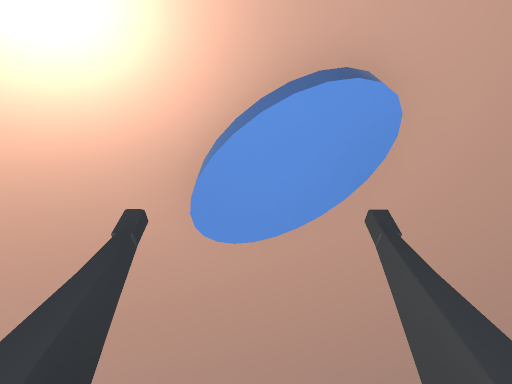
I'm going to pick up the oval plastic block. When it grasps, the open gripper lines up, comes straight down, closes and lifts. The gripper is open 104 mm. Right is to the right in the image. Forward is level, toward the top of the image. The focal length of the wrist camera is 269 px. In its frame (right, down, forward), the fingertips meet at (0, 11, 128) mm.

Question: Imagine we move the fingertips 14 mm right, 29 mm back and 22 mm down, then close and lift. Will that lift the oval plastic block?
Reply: No
